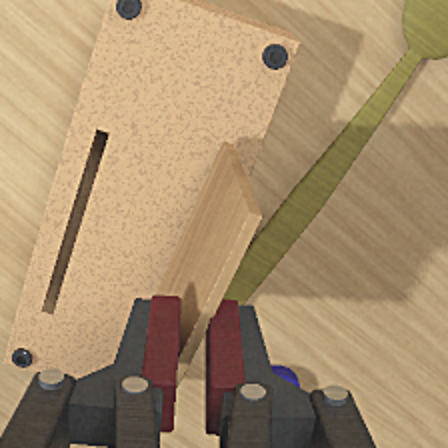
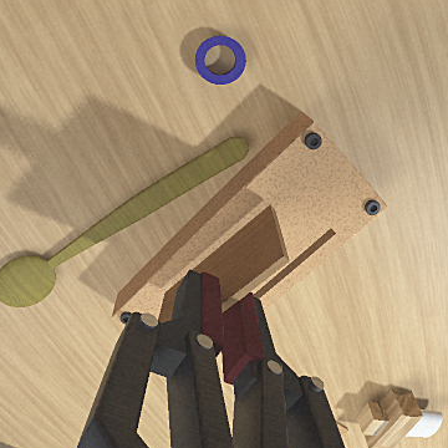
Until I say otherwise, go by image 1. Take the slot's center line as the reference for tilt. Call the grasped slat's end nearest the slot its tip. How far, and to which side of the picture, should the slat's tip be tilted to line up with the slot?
5° to the right

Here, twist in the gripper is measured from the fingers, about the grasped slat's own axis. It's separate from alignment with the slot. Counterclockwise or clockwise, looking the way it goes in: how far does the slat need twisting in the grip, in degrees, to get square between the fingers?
counterclockwise, 18 degrees

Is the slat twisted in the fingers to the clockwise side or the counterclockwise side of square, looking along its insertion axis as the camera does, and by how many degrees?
the clockwise side, 18 degrees

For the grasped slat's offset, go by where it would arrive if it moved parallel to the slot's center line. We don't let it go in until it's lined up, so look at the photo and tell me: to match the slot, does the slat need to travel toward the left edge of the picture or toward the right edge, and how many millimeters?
Toward the left edge, 31.4 mm

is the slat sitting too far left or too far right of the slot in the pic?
too far right

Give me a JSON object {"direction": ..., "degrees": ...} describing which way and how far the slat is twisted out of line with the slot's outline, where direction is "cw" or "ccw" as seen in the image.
{"direction": "cw", "degrees": 3}
